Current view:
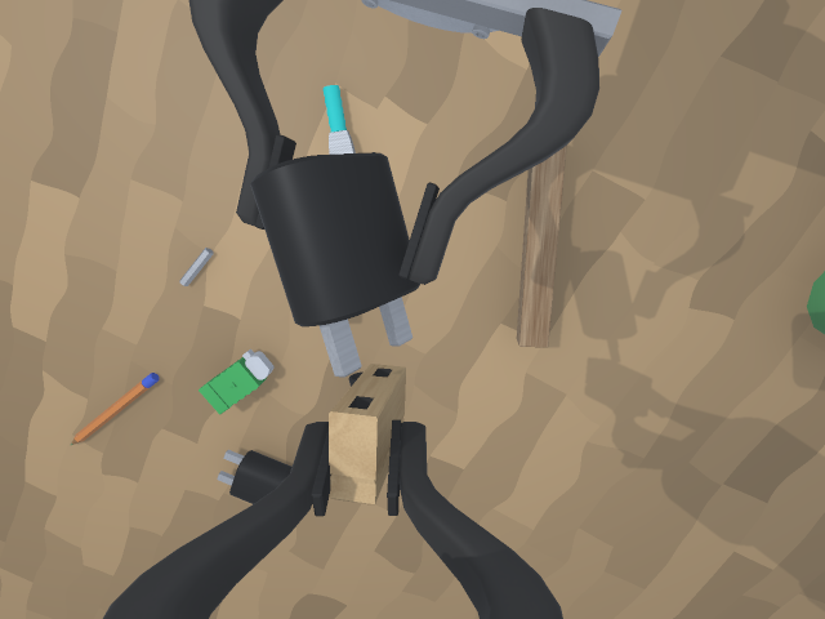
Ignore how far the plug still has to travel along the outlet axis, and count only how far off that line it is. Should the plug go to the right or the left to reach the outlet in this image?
The left

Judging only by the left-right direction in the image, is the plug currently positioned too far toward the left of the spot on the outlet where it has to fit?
No

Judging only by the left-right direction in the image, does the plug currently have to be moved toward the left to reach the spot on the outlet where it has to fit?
Yes

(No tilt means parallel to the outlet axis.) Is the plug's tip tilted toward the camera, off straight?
Yes.

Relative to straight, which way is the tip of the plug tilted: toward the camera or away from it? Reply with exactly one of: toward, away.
toward

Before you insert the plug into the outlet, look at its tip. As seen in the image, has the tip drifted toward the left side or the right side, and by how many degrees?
The right side, 17.1 degrees

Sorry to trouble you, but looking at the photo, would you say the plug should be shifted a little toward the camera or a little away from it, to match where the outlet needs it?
toward
